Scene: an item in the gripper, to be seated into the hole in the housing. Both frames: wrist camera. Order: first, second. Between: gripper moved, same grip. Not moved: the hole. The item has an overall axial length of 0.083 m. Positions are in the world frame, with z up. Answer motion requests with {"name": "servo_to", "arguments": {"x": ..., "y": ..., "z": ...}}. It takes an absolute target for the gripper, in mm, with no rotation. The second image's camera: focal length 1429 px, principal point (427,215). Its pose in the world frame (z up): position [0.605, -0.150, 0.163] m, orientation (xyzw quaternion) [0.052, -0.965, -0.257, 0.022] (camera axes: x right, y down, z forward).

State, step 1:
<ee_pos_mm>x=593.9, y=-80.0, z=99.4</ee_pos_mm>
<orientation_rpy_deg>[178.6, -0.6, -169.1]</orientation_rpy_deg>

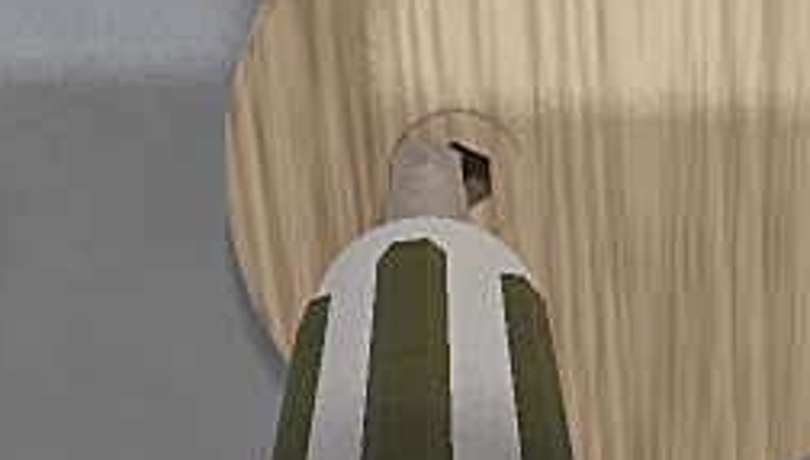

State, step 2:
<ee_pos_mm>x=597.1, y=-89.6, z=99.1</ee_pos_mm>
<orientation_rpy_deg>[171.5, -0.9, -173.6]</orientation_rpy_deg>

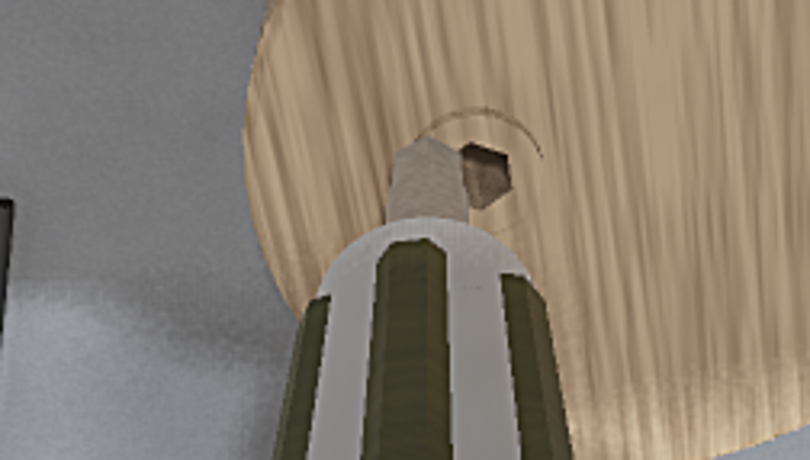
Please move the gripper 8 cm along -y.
{"name": "servo_to", "arguments": {"x": 597.1, "y": -169.6, "z": 99.1}}

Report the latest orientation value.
[171.5, -0.9, -173.6]
